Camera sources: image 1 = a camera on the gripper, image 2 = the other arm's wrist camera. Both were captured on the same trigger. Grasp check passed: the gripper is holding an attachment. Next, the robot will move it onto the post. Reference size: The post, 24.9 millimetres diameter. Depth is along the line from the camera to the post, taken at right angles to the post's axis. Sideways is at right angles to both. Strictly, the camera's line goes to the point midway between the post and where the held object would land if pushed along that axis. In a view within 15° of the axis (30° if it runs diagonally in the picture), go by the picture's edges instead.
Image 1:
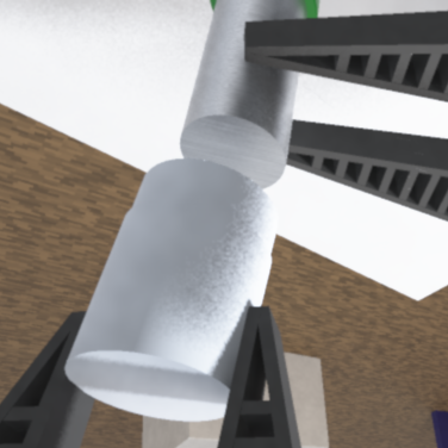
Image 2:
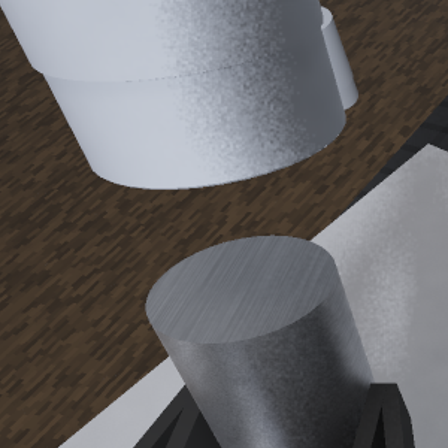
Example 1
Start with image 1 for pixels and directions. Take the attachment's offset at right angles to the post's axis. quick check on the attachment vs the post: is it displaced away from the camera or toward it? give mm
toward the camera, 4.1 mm
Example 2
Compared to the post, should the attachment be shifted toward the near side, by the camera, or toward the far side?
Toward the far side, 4.1 mm.
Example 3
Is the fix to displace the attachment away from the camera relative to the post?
Yes
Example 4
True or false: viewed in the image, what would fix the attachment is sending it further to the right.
True
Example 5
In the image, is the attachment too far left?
Yes
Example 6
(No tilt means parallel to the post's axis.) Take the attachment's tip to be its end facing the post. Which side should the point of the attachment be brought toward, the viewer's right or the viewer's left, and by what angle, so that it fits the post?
The viewer's left, 4°
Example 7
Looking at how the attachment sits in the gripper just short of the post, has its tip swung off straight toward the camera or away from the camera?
Its tip has swung 2° toward the camera.
